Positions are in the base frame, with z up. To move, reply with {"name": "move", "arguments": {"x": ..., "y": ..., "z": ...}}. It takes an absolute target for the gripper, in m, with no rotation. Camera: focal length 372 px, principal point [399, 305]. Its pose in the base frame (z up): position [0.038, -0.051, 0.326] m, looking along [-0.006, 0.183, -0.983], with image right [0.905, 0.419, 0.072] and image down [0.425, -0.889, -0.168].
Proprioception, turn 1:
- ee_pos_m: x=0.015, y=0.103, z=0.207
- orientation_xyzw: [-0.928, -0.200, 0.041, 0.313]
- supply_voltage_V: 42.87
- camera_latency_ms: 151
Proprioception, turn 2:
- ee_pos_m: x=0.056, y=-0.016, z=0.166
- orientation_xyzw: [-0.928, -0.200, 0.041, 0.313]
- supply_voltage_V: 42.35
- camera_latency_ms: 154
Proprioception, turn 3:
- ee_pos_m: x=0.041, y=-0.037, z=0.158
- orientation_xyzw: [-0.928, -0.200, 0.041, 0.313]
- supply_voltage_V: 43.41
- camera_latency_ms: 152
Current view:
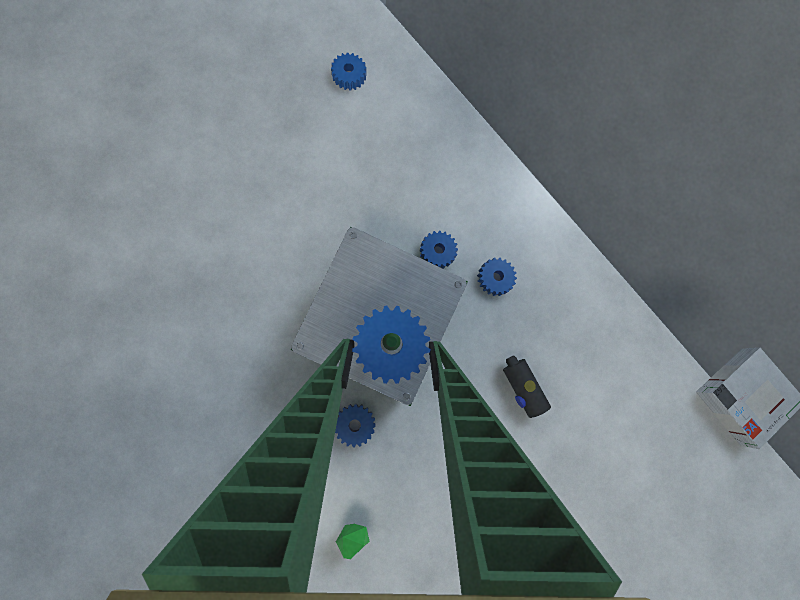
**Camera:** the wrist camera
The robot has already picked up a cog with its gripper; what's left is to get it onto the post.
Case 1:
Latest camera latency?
152 ms

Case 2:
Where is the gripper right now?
x=0.041, y=-0.037, z=0.158

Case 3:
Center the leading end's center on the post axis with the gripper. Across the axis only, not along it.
{"name": "move", "arguments": {"x": 0.041, "y": -0.037, "z": 0.158}}

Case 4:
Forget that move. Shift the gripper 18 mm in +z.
{"name": "move", "arguments": {"x": 0.041, "y": -0.037, "z": 0.176}}
